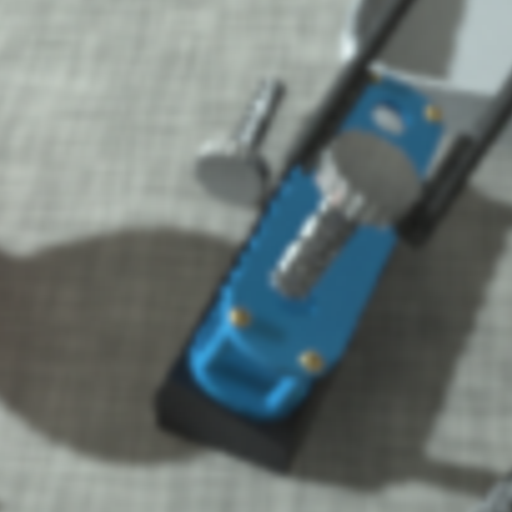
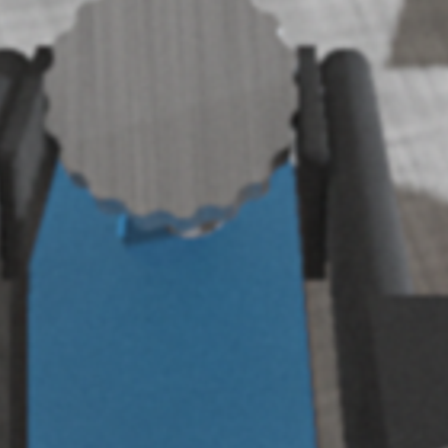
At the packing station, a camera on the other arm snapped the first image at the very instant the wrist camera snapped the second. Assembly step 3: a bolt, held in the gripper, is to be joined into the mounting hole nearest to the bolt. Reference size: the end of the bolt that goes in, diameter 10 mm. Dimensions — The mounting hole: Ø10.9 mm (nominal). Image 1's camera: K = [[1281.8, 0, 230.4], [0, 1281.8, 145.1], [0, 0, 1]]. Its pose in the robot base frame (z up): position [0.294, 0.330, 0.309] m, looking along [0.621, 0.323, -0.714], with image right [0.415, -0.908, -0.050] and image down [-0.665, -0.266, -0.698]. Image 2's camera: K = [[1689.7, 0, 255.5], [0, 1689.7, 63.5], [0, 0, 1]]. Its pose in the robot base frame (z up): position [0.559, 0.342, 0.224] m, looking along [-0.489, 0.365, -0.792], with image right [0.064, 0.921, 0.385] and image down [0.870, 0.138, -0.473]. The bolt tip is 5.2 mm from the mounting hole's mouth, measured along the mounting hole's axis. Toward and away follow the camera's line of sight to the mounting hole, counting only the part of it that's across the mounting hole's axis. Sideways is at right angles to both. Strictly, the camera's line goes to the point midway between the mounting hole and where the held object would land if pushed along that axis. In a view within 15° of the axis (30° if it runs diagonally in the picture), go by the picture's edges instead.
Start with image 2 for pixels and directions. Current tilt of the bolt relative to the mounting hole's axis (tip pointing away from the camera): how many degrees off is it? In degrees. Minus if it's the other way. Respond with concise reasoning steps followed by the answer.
If it were straight, the bolt would be seen about 25° from end-on
It's seen about 13° from end-on
Its back end leans 25 - 13 = 12° toward the camera, so its tip points away from the camera
Answer: 12

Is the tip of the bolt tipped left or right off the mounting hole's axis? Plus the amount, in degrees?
Right, 2 degrees

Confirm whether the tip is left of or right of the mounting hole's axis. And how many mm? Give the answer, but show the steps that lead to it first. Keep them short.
Tip at [191, 197], mounting hole at [165, 225]
Gap along the axis ≈ 5.2 mm
Pushed straight in, it lands at [193, 215]
Its miss has a component of 28.2 px right
Scale that way ≈ 8.36 px/mm
Offset = 28.2 / 8.36 = 3.4 mm
Answer: Right, 3.4 mm
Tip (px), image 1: [291, 284]
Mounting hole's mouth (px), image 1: [297, 297]
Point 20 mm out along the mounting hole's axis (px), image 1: [325, 260]
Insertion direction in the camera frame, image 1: [-0.30, 0.54, 0.78]
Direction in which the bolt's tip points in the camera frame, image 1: [-0.40, 0.66, 0.64]
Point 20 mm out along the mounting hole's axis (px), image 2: [157, 151]
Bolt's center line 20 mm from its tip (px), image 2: [183, 155]
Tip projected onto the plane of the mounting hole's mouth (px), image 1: [284, 294]
